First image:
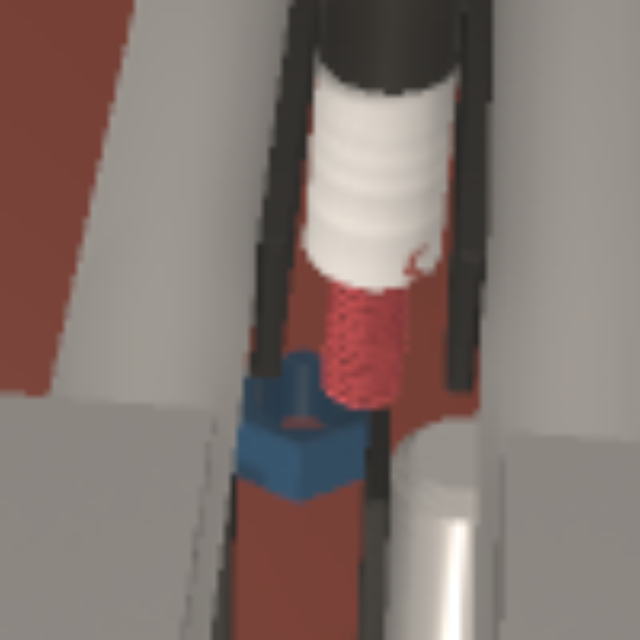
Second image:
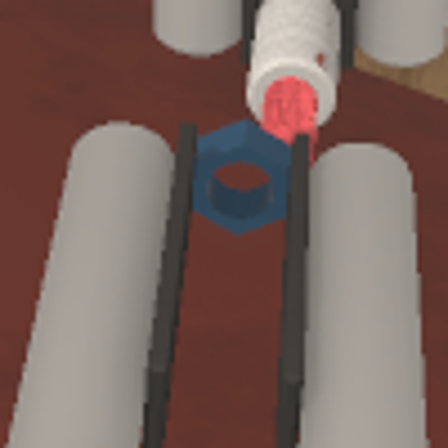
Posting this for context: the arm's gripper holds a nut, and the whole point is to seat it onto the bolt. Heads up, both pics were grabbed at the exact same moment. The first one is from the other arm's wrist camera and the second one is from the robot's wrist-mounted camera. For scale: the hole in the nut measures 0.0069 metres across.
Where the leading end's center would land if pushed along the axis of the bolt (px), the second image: (243, 154)
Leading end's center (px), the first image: (302, 394)
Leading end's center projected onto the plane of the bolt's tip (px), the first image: (303, 378)
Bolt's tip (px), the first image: (362, 382)
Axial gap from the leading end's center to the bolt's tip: 1.5 mm
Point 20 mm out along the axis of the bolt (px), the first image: (345, 595)
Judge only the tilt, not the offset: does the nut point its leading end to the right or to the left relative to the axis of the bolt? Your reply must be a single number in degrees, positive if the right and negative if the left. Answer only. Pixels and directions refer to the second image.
-2
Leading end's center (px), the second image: (242, 162)
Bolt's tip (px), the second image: (284, 158)
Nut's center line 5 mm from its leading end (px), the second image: (240, 190)
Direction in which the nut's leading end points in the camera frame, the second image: [0.03, -0.41, 0.91]
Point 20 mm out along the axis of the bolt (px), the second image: (272, 275)
